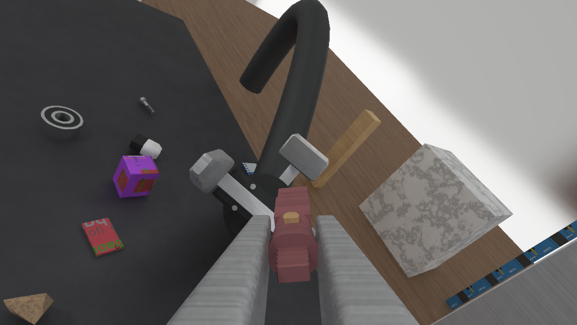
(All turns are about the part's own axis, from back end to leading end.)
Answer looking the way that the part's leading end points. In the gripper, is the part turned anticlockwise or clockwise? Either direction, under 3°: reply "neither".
anticlockwise

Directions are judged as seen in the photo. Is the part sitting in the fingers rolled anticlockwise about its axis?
yes
